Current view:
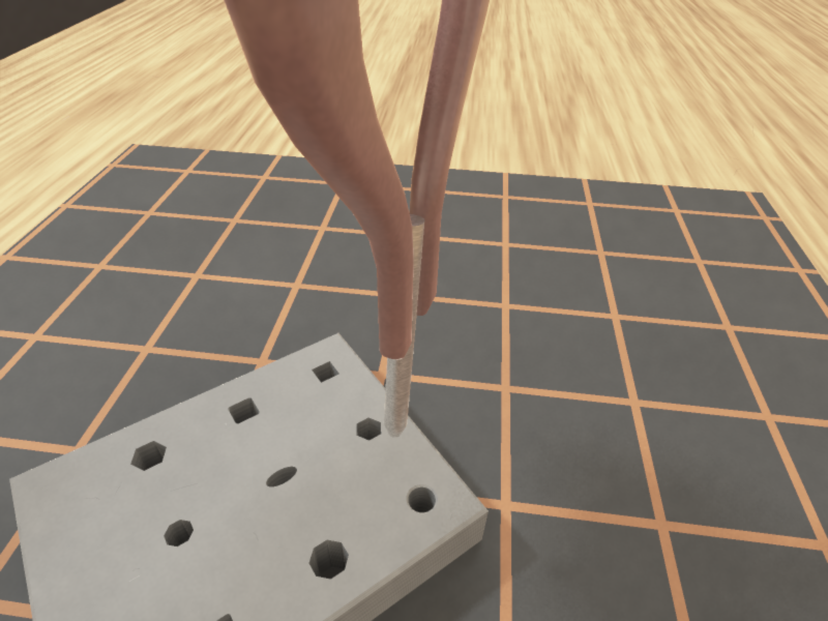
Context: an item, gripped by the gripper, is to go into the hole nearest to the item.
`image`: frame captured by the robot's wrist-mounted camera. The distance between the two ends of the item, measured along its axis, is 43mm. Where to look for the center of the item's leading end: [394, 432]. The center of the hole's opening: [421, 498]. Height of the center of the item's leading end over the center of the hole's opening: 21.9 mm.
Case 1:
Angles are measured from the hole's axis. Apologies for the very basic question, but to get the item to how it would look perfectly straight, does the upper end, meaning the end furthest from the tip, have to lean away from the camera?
No
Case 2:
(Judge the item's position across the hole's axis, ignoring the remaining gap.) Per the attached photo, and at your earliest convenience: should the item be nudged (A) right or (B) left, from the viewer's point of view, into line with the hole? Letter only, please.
A
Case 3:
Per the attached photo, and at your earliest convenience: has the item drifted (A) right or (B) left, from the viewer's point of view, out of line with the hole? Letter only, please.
B
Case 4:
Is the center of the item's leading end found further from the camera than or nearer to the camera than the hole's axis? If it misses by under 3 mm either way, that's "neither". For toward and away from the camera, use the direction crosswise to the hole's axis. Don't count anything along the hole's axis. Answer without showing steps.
neither
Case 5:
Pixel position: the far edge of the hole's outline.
[422, 486]
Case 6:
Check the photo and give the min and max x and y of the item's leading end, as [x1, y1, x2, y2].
[388, 427, 401, 437]
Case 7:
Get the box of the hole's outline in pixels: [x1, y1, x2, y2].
[408, 486, 435, 511]
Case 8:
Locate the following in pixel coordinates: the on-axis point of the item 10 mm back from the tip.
[397, 392]
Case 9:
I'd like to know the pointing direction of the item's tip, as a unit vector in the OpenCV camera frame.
[-0.07, 0.84, 0.54]
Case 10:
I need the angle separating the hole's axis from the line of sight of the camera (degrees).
29
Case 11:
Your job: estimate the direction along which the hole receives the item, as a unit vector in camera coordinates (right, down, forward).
[-0.02, 0.74, 0.67]
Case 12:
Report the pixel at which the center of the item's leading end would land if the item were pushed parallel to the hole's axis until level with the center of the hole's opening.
[395, 492]
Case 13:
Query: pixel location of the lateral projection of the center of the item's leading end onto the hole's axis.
[425, 439]
